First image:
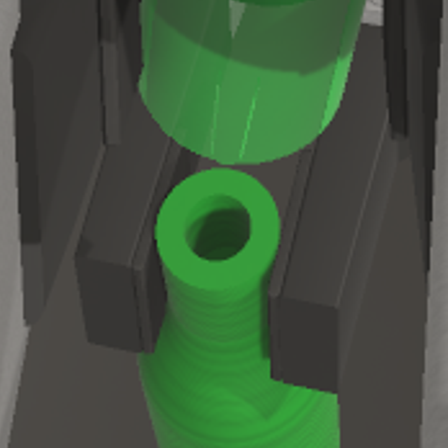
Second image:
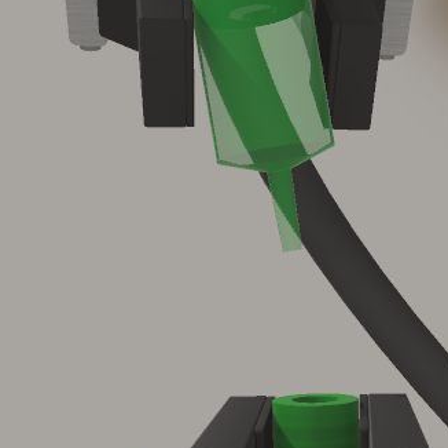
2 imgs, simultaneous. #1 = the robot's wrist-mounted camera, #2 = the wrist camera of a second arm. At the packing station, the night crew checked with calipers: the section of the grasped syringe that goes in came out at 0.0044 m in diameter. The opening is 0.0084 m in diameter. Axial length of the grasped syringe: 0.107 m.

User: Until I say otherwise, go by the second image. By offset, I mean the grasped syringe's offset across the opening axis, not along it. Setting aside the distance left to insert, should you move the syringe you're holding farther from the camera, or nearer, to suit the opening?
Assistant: Nearer
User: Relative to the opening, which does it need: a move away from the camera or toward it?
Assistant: toward
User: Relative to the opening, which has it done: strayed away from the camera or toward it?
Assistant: away
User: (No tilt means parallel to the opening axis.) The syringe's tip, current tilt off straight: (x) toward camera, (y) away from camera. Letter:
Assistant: y
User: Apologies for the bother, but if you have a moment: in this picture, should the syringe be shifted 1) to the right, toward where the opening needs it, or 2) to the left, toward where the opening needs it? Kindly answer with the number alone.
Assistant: 1
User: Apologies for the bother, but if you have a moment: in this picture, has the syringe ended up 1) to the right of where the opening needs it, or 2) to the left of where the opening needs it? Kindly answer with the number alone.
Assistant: 2
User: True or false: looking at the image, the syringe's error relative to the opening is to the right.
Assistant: False
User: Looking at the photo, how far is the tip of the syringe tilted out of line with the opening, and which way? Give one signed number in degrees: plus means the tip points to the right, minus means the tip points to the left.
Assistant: 8.4°
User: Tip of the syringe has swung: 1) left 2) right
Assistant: 2
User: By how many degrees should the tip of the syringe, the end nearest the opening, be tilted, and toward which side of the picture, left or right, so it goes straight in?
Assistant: 8.4° to the left
